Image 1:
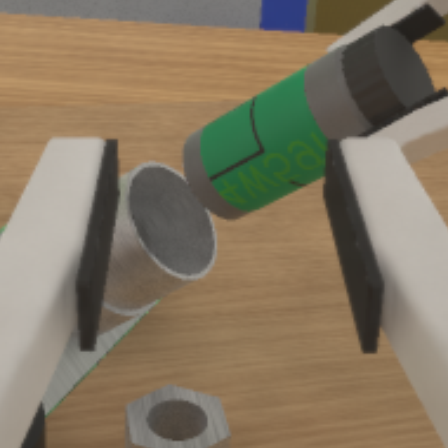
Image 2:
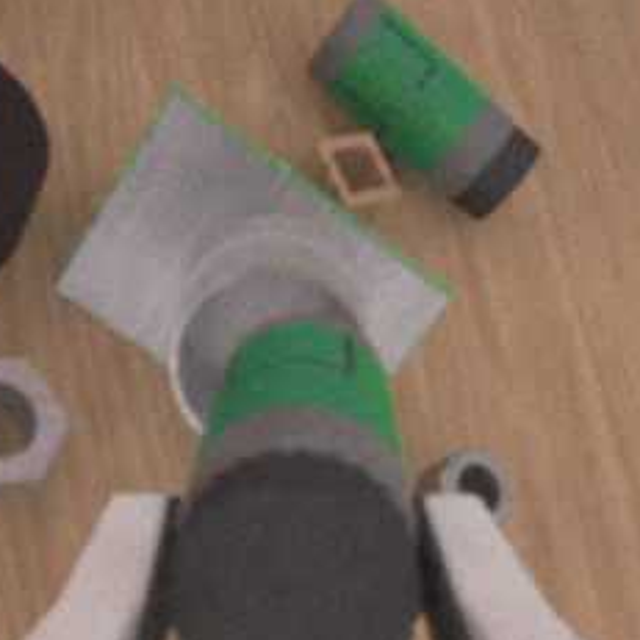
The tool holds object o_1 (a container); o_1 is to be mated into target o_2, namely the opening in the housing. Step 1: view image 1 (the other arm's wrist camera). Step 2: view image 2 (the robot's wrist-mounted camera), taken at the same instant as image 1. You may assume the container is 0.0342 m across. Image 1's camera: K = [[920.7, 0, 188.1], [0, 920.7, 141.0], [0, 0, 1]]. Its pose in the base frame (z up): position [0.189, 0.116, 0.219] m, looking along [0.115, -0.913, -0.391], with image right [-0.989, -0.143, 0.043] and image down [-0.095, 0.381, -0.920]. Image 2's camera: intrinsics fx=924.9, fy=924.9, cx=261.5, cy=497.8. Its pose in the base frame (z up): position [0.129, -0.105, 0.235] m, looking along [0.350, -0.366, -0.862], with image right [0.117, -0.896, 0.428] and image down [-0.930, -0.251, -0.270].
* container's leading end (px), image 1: (213, 177)
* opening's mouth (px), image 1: (173, 219)
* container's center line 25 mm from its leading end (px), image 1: (266, 148)
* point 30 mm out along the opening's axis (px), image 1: (234, 184)
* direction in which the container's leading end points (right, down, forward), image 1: [-0.70, 0.41, 0.58]
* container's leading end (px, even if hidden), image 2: (303, 392)
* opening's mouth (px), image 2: (271, 368)
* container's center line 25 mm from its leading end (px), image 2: (301, 437)
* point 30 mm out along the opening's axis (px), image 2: (271, 415)
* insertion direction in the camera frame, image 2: [0.01, -0.43, 0.90]
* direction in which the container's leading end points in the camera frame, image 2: [0.06, -0.43, 0.90]
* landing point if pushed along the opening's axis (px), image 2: (300, 360)
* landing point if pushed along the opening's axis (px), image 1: (170, 202)

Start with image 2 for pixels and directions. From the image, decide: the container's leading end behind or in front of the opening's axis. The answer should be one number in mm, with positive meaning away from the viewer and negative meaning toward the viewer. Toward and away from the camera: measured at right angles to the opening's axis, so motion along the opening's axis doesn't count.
-1.6

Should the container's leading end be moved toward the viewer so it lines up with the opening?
no

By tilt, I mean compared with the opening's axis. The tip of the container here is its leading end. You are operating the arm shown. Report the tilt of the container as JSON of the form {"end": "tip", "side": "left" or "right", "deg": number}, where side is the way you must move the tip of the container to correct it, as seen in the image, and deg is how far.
{"end": "tip", "side": "left", "deg": 3}

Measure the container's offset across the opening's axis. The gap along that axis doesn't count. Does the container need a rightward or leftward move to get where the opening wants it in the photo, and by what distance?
Leftward, 6.7 mm

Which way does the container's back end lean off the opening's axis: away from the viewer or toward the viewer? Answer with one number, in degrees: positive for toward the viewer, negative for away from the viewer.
0

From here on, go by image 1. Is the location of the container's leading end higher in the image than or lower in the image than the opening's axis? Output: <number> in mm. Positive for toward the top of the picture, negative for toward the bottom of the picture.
5.9

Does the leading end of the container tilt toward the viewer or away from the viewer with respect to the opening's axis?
away

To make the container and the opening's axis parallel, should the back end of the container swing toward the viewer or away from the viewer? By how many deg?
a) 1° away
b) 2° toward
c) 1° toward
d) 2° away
d
